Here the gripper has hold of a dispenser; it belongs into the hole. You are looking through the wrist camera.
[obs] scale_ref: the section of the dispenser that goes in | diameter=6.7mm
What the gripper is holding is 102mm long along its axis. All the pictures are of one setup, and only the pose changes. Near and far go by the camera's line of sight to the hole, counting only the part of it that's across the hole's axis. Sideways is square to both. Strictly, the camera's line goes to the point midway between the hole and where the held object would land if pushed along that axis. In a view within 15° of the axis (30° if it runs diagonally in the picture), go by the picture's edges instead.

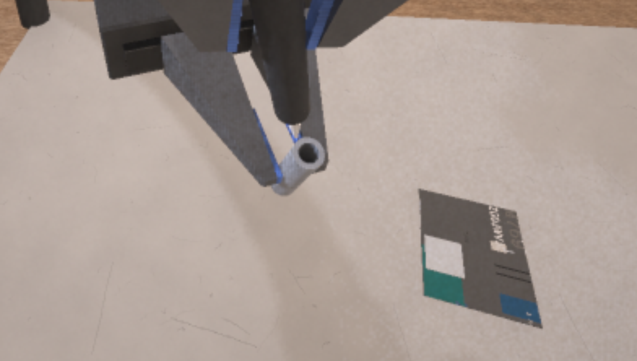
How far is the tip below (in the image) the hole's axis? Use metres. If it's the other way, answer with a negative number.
-0.0037

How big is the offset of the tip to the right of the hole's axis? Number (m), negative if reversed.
-0.0063

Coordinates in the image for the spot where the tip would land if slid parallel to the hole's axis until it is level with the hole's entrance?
[291, 142]

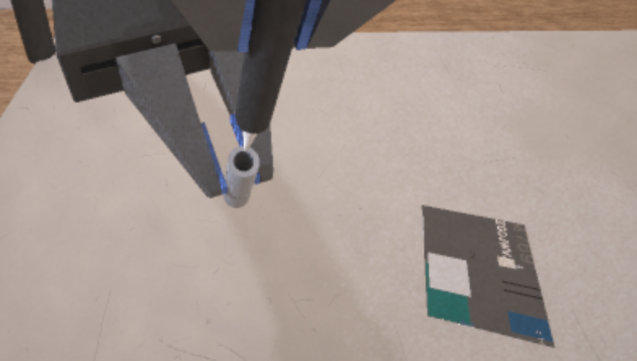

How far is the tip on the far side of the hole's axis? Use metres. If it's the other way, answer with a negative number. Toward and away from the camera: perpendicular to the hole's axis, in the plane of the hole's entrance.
0.0000

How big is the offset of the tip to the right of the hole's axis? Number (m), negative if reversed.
0.0000

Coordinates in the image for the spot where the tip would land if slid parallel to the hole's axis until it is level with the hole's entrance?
[243, 161]

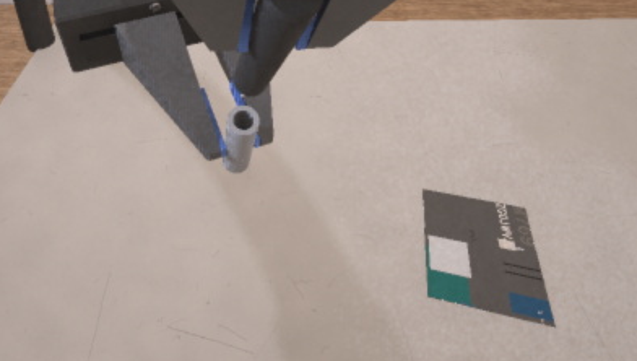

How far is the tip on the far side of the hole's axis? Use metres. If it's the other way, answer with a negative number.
0.0075

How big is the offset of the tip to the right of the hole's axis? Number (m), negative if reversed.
-0.0017

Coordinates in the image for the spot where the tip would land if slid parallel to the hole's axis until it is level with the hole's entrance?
[241, 101]

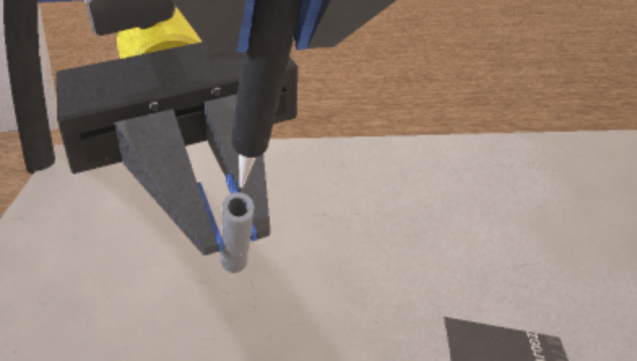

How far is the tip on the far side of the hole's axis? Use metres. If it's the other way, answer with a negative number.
-0.0046

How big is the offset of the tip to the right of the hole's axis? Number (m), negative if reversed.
0.0007

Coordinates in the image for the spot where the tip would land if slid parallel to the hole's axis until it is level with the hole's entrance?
[238, 218]

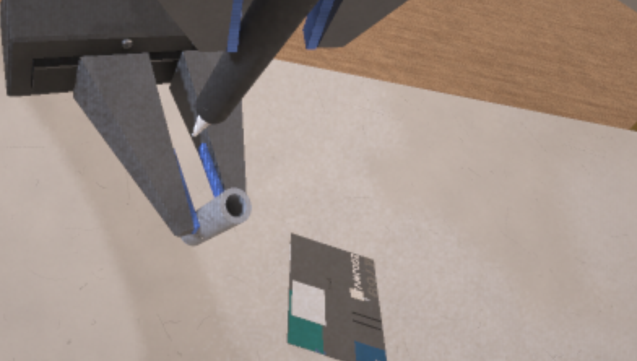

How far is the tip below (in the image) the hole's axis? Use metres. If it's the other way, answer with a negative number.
-0.0224

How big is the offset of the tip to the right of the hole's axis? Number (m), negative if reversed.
-0.0166

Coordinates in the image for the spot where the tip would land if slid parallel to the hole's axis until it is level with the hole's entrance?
[192, 136]

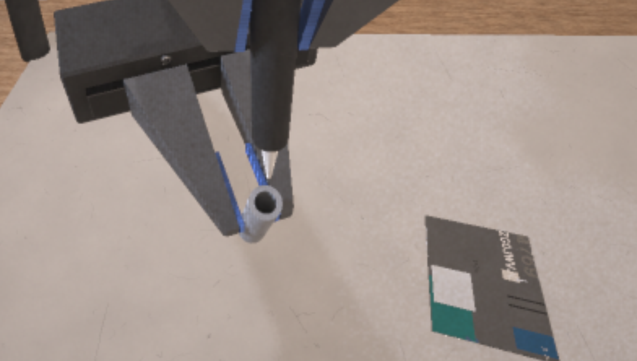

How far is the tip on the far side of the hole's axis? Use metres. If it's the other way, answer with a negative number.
0.0056

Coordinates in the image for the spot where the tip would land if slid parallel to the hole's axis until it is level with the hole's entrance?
[265, 184]

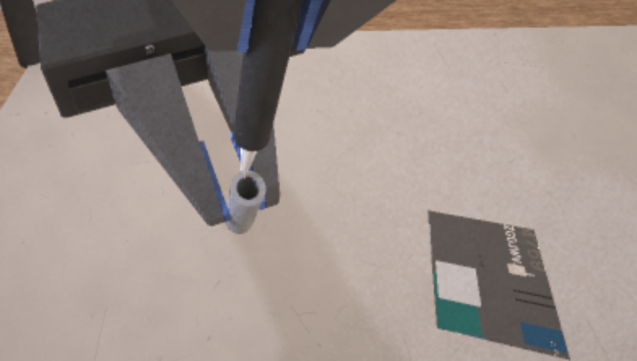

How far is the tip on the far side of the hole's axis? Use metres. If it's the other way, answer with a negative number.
0.0035

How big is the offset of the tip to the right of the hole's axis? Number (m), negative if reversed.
-0.0023

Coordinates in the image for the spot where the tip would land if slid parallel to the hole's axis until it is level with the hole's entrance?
[243, 176]

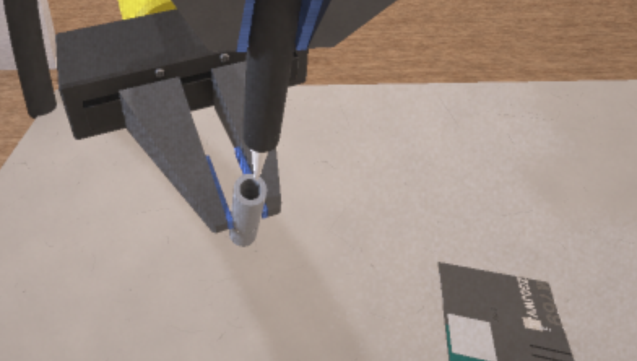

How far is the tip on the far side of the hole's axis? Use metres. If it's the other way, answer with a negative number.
-0.0006

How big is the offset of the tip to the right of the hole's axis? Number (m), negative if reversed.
0.0015

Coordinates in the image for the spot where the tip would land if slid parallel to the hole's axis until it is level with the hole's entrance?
[254, 191]
